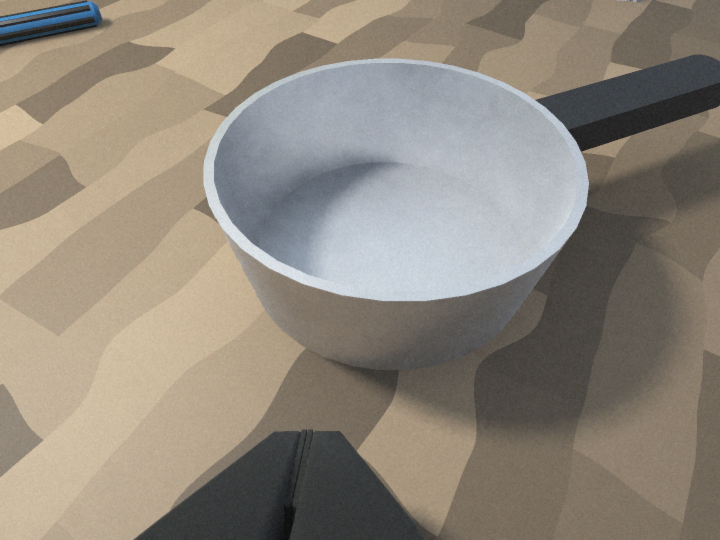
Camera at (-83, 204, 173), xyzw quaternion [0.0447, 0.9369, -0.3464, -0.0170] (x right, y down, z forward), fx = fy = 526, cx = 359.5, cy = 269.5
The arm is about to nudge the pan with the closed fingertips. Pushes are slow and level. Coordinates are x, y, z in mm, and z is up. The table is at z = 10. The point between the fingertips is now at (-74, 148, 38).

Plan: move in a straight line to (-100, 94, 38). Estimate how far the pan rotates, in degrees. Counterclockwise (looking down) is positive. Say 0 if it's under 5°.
0
